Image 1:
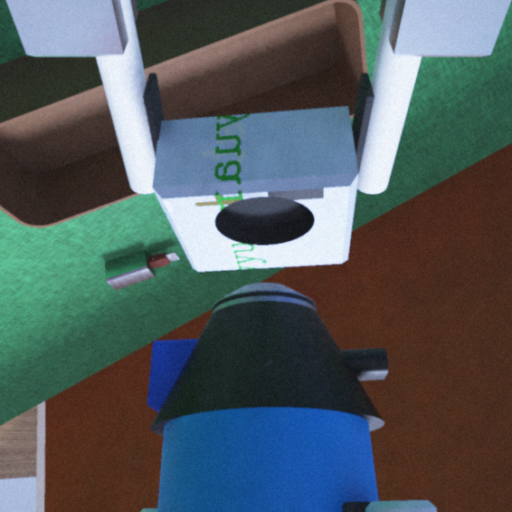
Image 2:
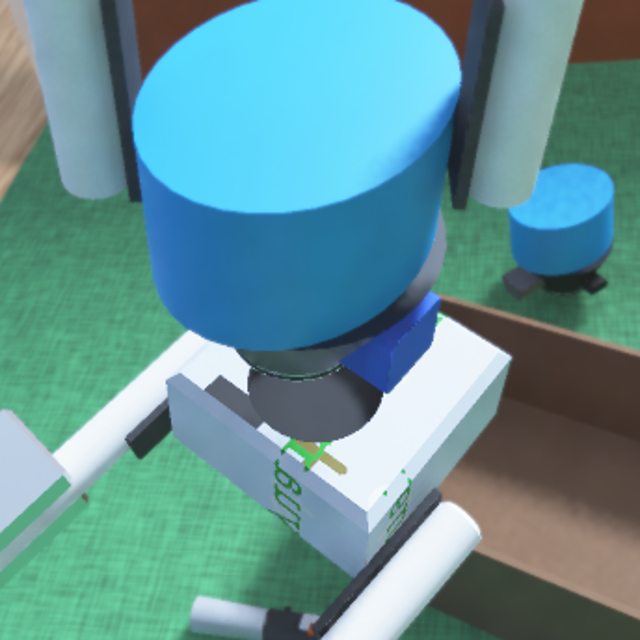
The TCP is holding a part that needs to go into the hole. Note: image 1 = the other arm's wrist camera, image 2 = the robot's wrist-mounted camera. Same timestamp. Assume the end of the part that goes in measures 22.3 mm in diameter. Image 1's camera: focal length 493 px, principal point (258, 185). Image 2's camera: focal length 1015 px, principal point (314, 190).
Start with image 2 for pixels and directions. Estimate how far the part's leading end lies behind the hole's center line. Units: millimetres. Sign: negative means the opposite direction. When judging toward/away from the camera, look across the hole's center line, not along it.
-5.3

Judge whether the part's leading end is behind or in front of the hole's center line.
in front
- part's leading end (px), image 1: (263, 292)
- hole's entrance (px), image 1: (264, 223)
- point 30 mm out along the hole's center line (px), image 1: (268, 342)
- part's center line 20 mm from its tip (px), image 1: (266, 389)
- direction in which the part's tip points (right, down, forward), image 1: [-0.02, -0.84, 0.55]
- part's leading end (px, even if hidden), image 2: (295, 337)
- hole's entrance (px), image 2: (315, 381)
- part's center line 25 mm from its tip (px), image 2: (298, 237)
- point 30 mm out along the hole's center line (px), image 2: (320, 278)
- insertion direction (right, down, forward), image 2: [-0.03, 0.70, 0.72]
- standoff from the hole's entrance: 21.0 mm
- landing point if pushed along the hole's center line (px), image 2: (294, 405)
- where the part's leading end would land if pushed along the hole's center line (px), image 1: (261, 210)

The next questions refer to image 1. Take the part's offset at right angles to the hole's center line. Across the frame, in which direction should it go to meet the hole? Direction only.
right

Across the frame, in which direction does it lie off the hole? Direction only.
left

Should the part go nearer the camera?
No

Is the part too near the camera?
Yes
